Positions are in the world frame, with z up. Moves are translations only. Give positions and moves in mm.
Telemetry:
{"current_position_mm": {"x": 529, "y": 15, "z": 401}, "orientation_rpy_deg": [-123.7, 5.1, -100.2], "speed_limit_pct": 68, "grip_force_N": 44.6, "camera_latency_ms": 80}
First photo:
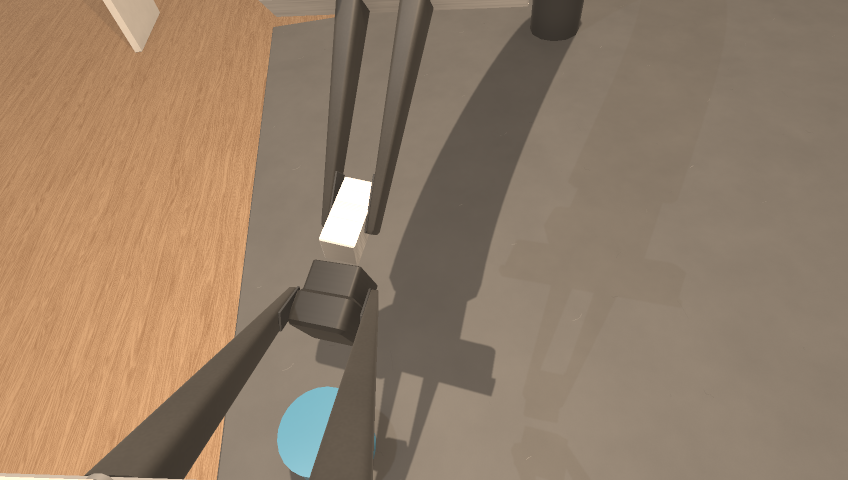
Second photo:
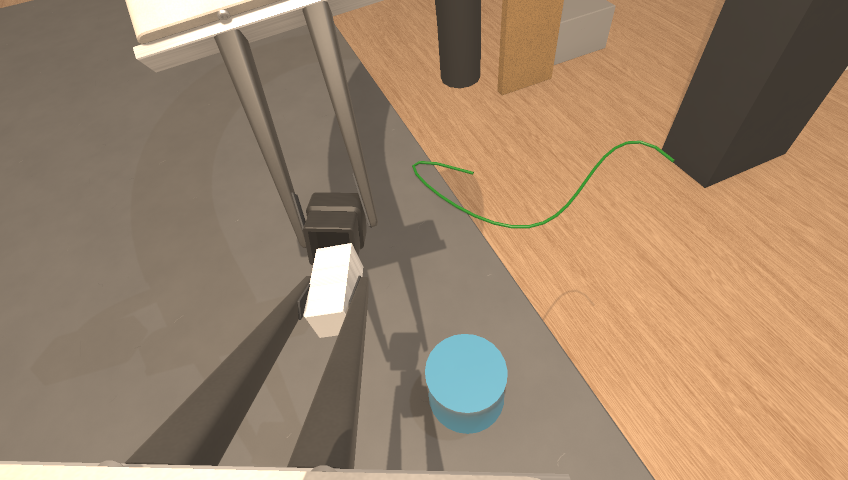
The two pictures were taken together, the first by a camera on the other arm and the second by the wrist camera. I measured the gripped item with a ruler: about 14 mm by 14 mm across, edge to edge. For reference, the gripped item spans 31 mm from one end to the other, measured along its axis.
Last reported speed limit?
68%
